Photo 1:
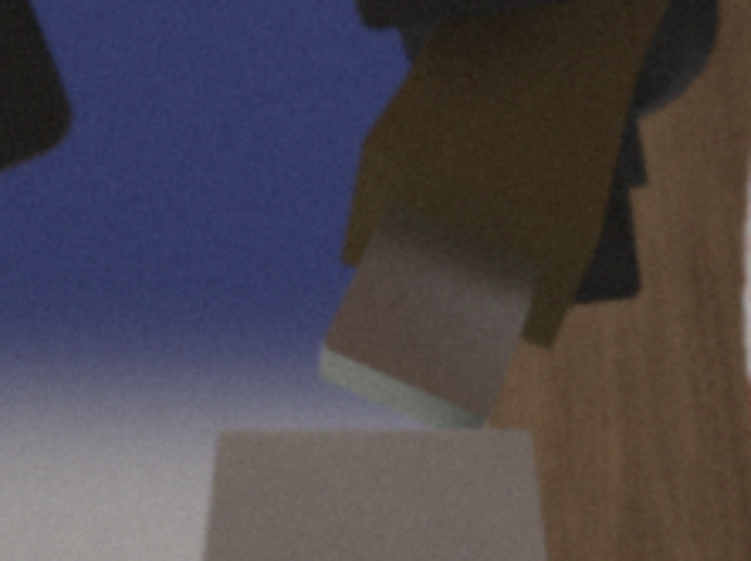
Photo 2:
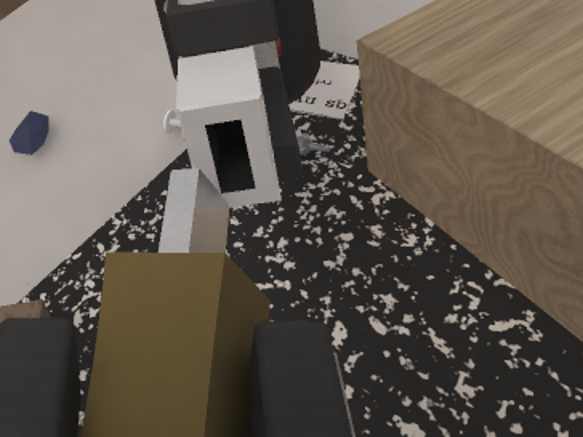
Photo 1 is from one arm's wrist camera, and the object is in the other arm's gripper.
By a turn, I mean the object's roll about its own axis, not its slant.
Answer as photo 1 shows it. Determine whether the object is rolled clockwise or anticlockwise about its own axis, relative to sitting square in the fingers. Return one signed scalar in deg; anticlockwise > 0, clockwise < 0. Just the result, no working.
-25.0
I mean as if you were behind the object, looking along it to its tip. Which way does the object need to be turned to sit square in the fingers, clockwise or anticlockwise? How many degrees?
clockwise, 25.0°
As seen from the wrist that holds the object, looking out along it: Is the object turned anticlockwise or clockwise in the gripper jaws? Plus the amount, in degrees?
anticlockwise, 25.0°
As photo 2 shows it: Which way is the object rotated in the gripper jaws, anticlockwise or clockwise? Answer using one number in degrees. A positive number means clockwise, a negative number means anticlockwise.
-25.0
